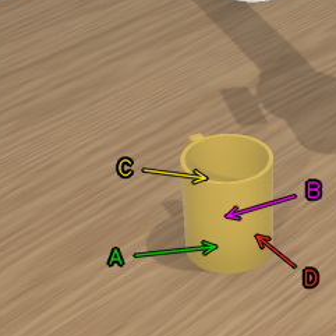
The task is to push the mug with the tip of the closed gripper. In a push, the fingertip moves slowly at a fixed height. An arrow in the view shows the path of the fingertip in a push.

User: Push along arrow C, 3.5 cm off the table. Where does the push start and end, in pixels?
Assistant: From [143, 170] to [205, 178]

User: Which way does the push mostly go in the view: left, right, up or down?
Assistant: right

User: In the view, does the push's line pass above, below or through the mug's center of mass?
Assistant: Above it

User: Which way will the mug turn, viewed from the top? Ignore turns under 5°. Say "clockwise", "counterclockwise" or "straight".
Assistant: clockwise
